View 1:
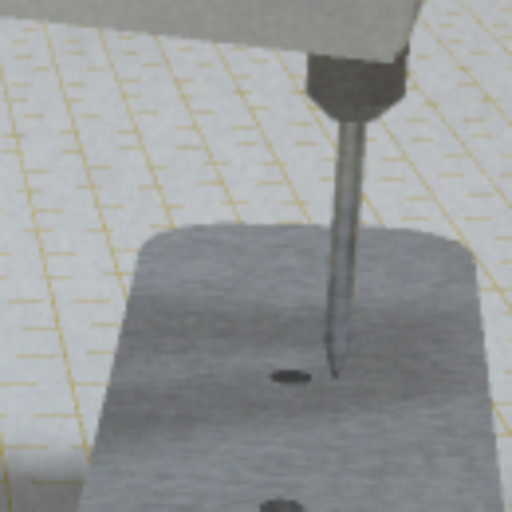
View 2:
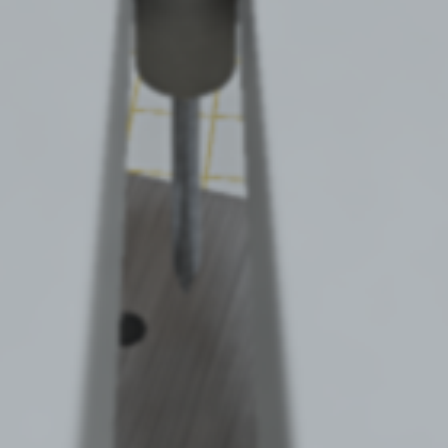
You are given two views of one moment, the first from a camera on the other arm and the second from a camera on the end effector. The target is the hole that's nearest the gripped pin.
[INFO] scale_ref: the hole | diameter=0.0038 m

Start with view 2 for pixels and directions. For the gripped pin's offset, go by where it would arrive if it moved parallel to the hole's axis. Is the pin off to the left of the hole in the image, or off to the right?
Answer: It's off to the right.
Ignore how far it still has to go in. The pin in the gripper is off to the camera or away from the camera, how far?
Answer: Away from the camera, 2.4 mm.
